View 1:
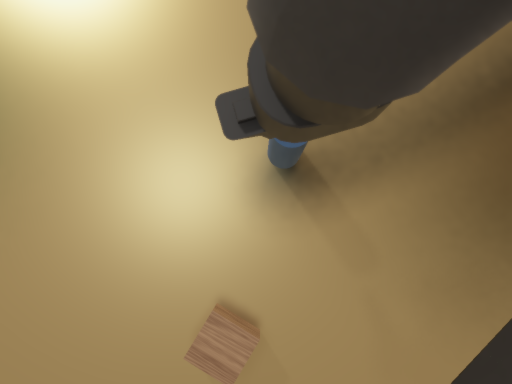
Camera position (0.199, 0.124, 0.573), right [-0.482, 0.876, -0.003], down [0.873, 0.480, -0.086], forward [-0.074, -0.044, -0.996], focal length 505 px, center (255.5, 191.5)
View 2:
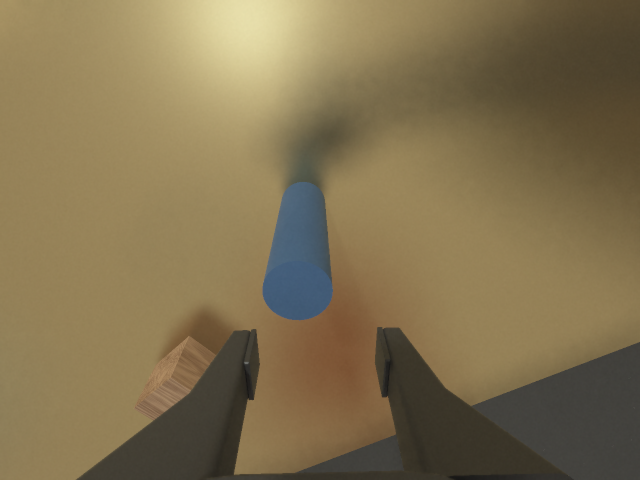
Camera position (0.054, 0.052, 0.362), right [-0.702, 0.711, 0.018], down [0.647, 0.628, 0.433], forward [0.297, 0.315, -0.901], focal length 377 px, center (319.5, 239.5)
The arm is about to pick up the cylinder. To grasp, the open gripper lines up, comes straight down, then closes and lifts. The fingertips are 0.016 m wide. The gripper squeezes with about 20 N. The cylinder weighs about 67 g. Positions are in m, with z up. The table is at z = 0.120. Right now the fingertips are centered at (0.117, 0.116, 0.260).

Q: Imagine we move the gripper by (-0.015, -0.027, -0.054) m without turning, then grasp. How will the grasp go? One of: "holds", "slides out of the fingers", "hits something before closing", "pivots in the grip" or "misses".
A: misses
